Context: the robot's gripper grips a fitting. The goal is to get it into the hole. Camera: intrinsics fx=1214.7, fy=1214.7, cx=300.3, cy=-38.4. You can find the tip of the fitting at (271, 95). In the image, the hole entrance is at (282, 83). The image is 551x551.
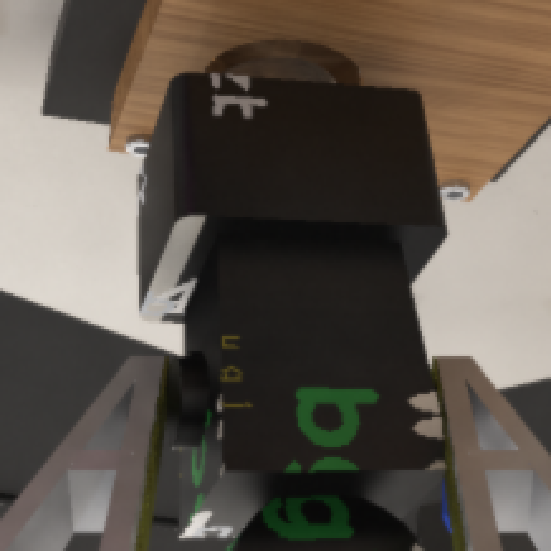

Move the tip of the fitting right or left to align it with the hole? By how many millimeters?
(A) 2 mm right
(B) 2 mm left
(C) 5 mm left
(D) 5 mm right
A
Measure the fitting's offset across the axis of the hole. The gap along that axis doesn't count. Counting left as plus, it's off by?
2 mm
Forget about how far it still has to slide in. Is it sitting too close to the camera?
No
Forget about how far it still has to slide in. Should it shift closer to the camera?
Yes
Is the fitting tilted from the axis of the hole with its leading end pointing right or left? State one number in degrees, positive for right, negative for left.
-6
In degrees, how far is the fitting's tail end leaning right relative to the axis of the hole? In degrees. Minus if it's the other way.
6
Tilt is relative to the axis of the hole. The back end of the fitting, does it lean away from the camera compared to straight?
No
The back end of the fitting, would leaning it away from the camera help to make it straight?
Yes
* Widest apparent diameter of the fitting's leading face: 130 px
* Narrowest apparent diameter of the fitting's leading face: 72 px
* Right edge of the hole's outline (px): (360, 85)
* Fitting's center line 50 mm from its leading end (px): (300, 391)
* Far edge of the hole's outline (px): (281, 121)
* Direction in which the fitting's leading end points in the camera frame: [-0.10, -0.76, 0.64]
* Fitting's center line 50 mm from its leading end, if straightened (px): (263, 400)
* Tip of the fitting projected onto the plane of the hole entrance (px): (271, 87)
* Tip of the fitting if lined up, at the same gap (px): (282, 91)
